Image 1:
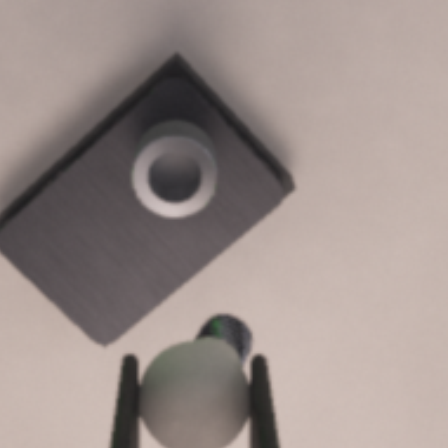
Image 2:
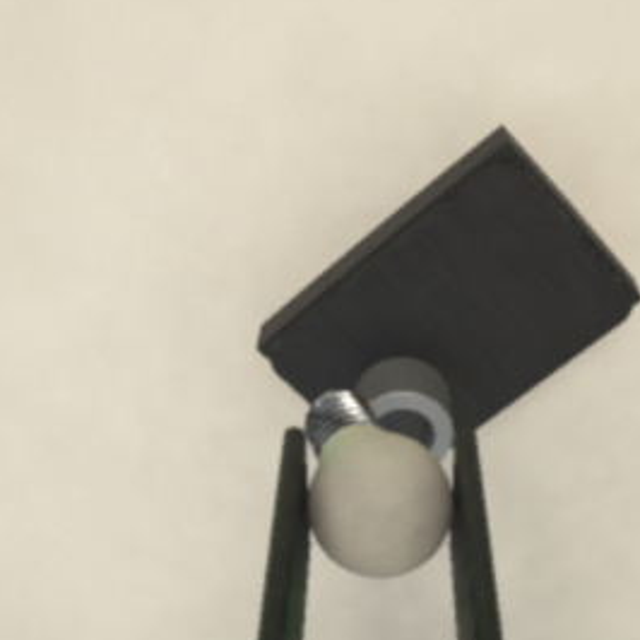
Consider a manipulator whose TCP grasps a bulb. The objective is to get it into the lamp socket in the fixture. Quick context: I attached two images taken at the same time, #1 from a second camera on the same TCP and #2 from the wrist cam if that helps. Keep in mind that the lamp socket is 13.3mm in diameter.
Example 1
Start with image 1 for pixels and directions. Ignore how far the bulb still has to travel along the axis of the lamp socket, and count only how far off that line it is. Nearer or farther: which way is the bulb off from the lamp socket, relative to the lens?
Farther
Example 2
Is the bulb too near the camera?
No
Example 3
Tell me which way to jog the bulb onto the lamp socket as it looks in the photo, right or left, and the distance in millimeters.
Left, 11.4 millimeters
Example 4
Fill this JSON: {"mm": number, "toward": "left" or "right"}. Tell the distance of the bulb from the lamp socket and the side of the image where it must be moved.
{"mm": 11.4, "toward": "left"}
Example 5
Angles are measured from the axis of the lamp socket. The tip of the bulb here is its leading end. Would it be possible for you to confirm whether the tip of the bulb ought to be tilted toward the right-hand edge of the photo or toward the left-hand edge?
It ought to be tilted toward the left-hand edge.
